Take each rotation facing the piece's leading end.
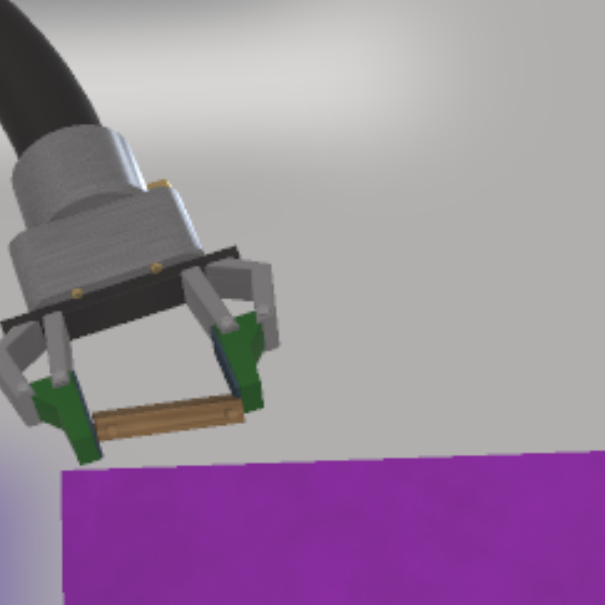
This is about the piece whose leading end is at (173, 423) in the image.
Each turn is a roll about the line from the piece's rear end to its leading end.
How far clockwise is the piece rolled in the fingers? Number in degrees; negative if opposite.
10

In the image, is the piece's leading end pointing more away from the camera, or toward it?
Toward

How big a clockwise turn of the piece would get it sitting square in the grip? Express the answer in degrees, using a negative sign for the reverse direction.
-10
